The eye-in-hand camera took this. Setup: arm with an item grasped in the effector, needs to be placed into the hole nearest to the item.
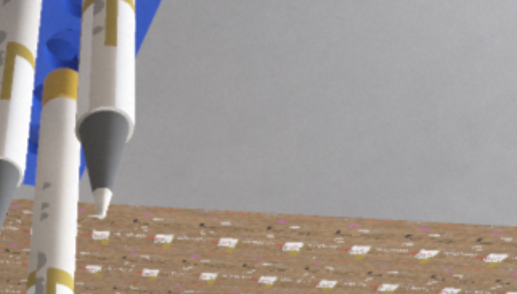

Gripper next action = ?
It's lined up and straight, so slide it straight in.
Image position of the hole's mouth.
[68, 51]
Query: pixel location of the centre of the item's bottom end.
[63, 82]
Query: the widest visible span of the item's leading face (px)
32 px
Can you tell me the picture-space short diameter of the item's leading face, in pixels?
27 px
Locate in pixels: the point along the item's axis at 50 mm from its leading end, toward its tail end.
[53, 238]
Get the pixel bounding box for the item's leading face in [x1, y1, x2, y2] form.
[47, 68, 79, 95]
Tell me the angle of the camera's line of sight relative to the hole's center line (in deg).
37.9°
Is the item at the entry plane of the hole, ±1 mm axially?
No
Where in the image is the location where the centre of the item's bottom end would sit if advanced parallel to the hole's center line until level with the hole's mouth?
[65, 52]
